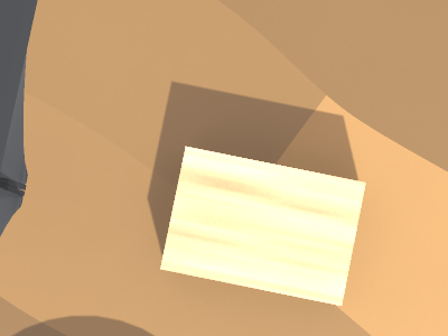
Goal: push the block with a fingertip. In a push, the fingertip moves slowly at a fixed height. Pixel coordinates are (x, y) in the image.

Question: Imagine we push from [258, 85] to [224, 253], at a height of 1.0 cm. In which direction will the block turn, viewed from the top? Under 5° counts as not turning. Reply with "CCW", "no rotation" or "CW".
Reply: CCW
